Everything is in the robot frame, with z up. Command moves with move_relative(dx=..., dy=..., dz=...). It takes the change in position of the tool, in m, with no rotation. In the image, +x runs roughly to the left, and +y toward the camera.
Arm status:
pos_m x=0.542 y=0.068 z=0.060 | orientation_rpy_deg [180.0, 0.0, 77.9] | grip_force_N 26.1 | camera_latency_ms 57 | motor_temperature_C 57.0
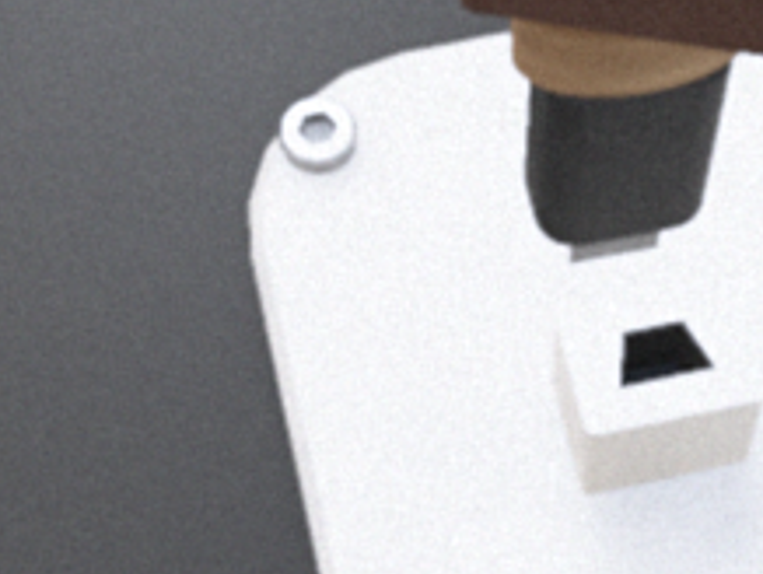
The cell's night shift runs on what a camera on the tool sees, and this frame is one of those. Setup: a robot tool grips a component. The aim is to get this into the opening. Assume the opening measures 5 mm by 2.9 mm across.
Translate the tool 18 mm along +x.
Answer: move_relative(dx=0.018, dy=0.000, dz=0.000)
